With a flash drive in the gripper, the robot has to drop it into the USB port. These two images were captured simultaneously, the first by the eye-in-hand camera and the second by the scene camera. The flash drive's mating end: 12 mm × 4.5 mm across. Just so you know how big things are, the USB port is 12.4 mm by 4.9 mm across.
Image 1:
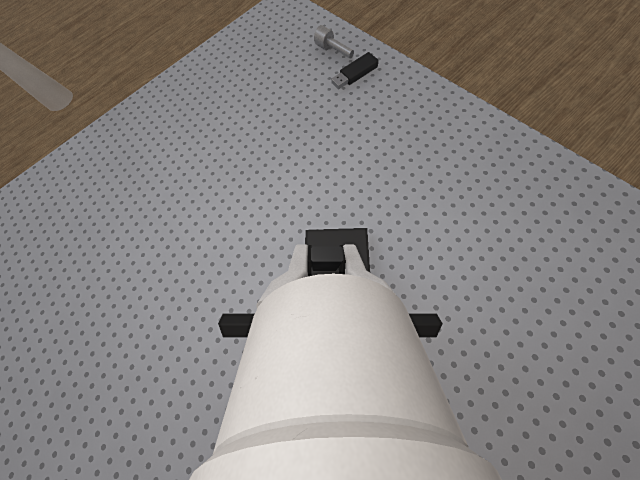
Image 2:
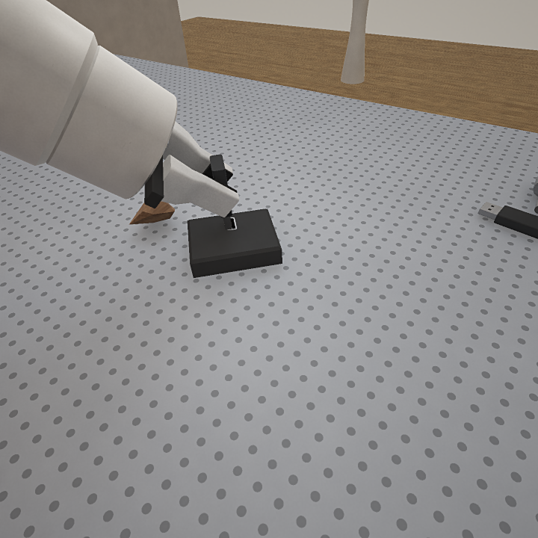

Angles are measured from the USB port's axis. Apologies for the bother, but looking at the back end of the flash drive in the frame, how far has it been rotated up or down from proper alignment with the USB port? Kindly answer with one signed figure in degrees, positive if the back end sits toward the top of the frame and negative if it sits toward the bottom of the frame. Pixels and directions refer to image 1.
-1.6°

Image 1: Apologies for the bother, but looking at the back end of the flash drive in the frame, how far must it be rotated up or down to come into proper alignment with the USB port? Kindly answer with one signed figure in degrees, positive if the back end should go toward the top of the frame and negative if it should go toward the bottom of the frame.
+1.6°

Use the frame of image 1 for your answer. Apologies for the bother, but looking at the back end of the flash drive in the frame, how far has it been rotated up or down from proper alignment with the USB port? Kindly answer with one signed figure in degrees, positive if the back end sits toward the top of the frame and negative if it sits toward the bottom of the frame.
-1.6°

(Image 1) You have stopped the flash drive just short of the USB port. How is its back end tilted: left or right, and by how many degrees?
Right, 5.7°

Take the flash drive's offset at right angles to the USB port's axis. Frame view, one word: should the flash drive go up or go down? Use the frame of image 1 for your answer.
up

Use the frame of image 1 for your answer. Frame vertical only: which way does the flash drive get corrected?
Toward the top

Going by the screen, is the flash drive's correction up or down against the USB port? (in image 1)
The correction is up on the screen.
